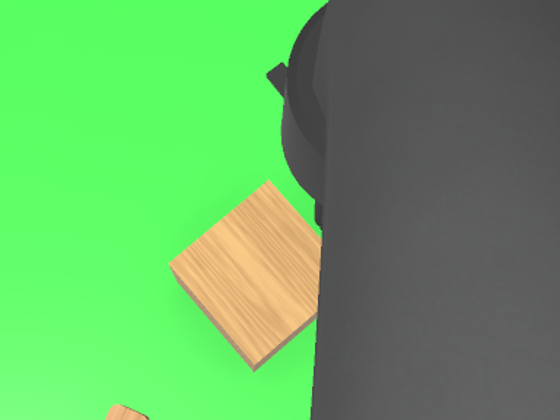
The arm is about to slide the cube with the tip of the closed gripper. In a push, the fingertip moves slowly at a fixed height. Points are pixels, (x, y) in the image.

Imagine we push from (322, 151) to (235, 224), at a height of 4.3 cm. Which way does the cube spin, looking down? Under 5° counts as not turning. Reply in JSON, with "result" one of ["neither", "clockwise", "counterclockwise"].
{"result": "counterclockwise"}
